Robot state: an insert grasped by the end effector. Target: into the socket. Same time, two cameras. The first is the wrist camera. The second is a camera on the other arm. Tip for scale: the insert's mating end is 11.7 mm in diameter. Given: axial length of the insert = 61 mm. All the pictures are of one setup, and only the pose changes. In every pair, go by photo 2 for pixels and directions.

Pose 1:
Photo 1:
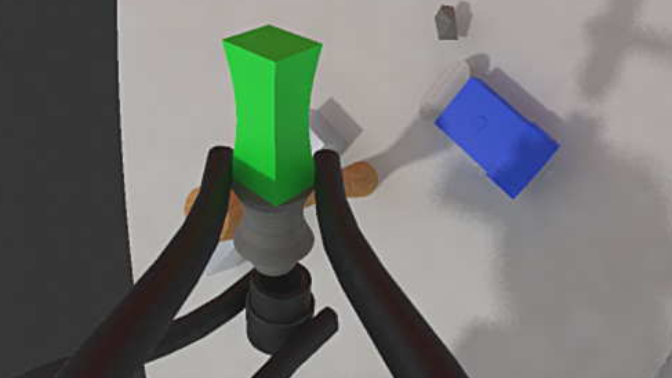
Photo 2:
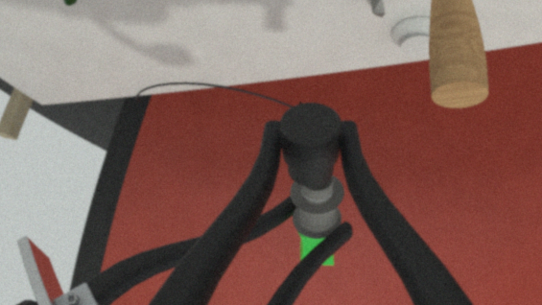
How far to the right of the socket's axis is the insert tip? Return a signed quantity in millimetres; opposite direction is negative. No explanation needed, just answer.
2.4
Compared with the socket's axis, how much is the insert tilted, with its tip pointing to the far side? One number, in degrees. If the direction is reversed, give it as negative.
1
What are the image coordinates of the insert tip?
[317, 178]
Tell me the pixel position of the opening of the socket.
[310, 169]
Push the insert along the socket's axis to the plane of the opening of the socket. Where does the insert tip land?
[317, 170]
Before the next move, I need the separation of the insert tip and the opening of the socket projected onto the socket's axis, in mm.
5.2

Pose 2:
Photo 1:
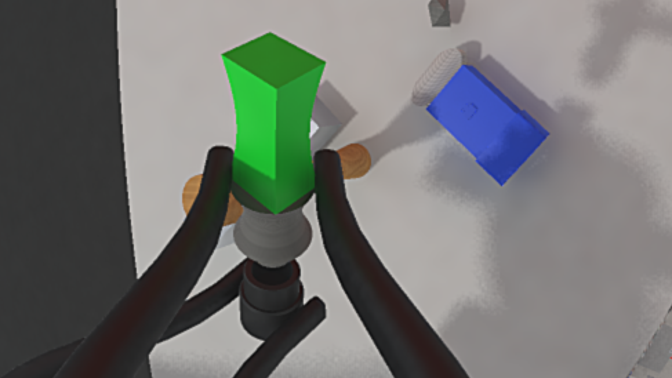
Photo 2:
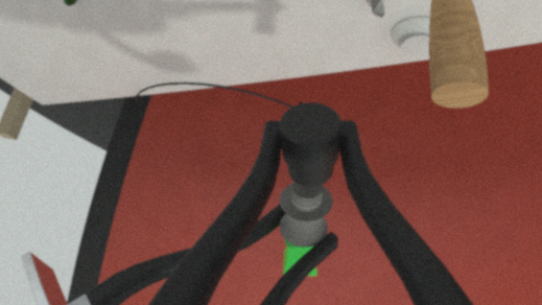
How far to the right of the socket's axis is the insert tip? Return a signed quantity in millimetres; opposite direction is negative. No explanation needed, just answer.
-1.2
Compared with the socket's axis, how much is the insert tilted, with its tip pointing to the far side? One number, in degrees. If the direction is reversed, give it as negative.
5
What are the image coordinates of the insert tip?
[307, 187]
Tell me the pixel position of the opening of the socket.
[310, 169]
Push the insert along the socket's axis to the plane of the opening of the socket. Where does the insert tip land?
[307, 171]
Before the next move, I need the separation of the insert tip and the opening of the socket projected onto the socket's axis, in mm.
9.7

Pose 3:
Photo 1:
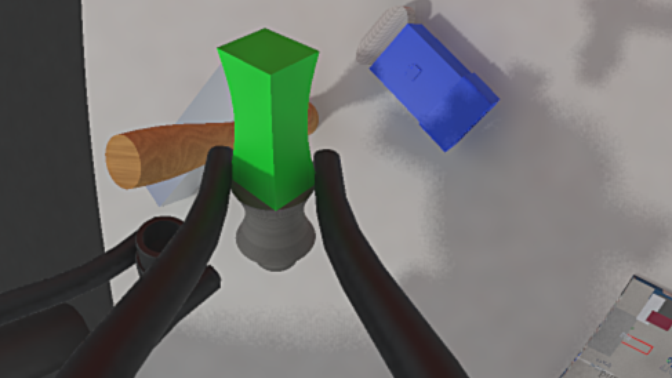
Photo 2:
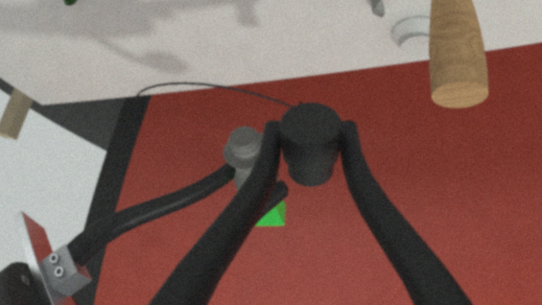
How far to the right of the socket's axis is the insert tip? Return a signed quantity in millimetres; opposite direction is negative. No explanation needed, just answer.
-24.1
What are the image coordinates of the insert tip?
[242, 136]
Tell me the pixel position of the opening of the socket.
[310, 169]
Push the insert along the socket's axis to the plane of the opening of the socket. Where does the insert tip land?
[241, 131]
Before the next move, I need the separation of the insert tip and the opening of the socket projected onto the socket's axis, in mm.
2.7

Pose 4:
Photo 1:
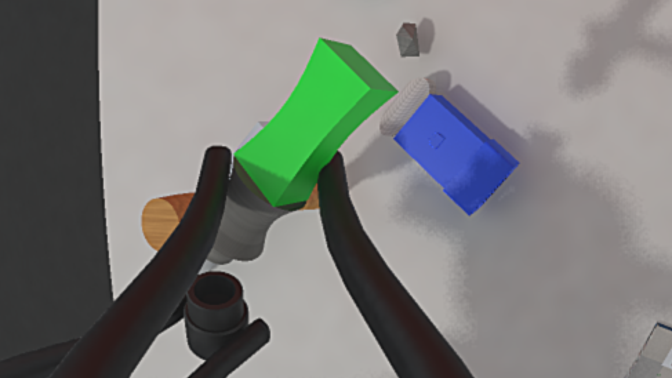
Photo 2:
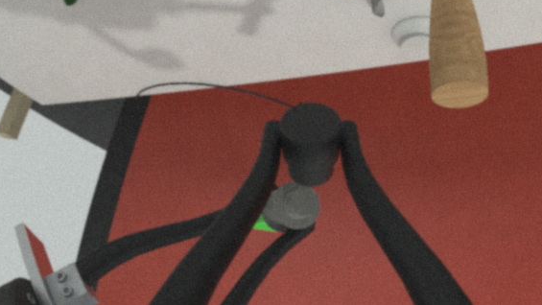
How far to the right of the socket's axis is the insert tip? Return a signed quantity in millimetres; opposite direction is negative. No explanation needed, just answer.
-2.7
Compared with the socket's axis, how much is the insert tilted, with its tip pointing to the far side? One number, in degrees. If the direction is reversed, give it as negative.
-24
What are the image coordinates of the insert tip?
[303, 202]
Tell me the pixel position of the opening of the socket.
[310, 169]
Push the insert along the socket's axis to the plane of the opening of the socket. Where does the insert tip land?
[303, 172]
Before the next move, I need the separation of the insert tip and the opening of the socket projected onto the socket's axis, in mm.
19.6

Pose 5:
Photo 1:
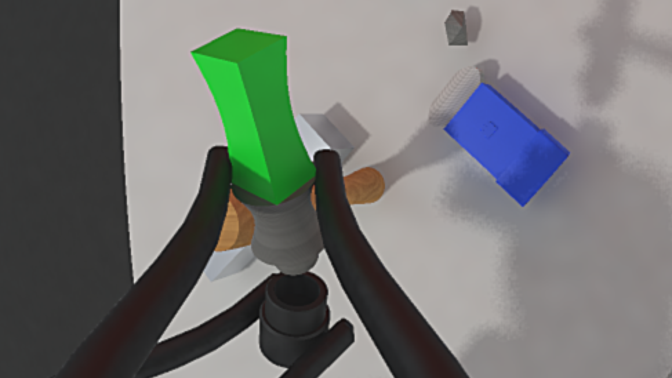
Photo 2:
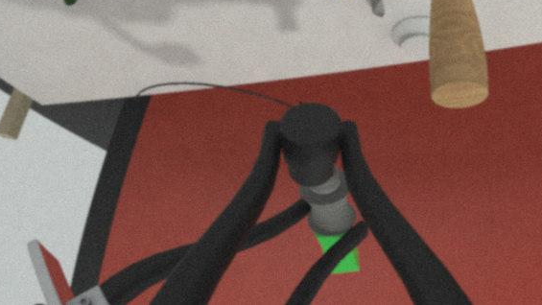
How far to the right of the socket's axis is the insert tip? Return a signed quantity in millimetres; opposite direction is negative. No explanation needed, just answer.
4.1
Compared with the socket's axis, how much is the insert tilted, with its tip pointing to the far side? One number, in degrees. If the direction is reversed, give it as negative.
10
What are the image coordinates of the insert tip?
[321, 170]
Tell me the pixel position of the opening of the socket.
[310, 169]
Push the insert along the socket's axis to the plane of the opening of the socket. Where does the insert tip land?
[322, 161]
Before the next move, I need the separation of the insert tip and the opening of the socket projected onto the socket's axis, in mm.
5.7
